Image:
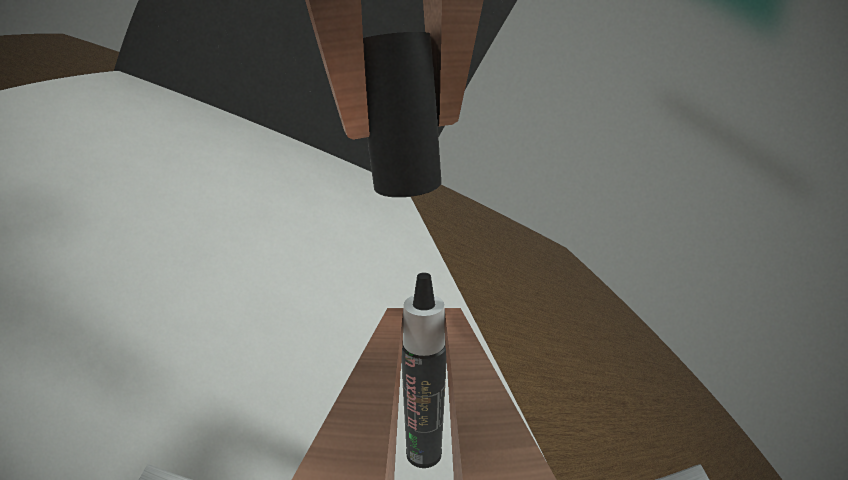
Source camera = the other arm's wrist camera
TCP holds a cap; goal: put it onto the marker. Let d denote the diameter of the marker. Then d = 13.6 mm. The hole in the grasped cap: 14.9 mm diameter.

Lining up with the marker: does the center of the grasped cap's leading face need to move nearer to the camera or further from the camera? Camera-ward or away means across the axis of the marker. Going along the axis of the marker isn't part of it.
Further
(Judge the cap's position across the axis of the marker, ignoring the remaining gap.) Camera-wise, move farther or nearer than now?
Farther
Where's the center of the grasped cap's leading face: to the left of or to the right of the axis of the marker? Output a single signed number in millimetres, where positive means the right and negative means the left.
-4.1
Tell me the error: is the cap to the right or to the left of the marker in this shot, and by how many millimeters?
To the left, 4.1 millimeters
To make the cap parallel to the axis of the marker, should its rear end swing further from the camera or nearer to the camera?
Further
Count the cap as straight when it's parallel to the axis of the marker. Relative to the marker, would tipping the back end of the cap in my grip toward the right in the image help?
Yes
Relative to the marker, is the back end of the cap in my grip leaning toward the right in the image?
No
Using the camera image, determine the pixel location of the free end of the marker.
[424, 275]
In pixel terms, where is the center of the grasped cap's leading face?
[407, 185]
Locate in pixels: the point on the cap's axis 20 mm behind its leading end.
[399, 107]
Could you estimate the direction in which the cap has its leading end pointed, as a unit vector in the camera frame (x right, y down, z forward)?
[0.08, 0.88, 0.46]
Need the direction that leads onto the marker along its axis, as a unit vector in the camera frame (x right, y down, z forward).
[0.00, 0.92, 0.39]
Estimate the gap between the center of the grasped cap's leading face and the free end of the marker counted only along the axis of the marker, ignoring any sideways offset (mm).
27.0
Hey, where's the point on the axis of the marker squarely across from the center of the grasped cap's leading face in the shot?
[424, 183]
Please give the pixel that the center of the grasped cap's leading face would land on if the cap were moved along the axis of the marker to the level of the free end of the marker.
[409, 279]
